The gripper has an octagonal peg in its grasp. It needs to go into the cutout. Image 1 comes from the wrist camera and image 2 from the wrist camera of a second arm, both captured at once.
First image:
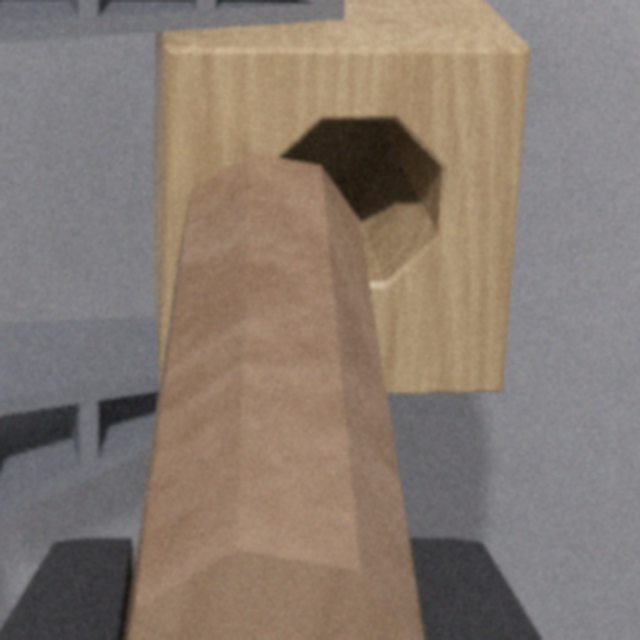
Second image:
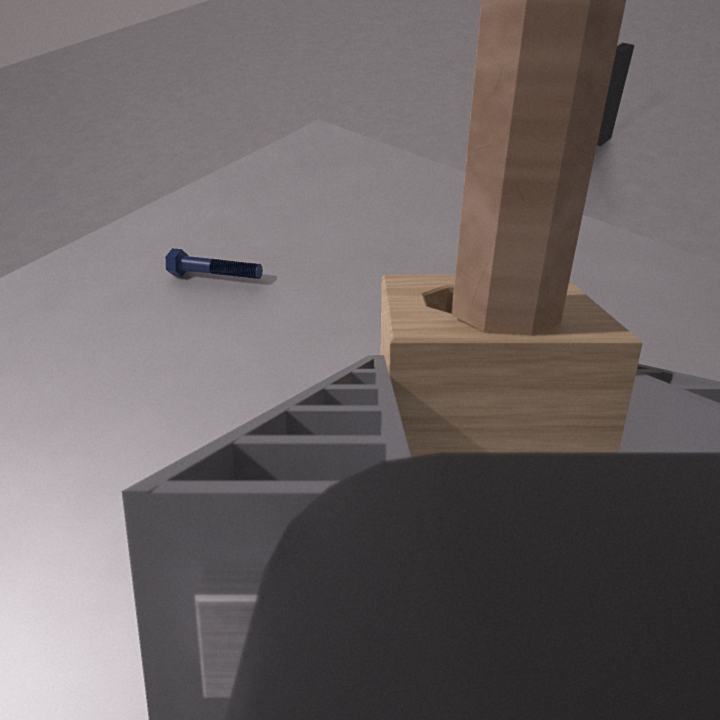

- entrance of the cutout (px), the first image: (355,203)
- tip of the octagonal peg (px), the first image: (268,238)
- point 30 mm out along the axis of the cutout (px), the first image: (389,285)
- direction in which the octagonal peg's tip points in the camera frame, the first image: [0.00, -0.26, 0.96]
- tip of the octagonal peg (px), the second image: (504,310)
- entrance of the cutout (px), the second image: (474,299)
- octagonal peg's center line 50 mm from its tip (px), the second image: (535,99)
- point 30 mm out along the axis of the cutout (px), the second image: (484,189)
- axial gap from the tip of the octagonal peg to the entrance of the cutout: 1.5 mm
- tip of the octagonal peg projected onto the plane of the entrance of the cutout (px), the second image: (503,315)
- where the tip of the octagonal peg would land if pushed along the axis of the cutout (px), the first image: (268,234)

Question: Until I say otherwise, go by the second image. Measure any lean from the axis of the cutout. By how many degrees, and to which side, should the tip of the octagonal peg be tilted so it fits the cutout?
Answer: 2° to the right

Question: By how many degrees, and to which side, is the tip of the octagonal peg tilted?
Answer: 2° to the left

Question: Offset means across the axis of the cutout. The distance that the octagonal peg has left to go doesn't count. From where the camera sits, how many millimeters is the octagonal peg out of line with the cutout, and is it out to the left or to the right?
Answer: 8.1 mm, to the right

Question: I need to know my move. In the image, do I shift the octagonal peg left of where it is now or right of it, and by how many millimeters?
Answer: Left of it, 8.1 mm

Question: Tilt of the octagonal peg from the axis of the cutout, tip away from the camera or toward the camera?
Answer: away

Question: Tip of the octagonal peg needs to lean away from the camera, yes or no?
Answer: No

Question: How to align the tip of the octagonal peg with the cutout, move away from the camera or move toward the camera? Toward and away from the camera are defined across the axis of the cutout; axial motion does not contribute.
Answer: away

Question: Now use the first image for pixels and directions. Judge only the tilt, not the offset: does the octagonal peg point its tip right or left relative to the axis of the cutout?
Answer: right

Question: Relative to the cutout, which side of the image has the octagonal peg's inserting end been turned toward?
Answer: Right
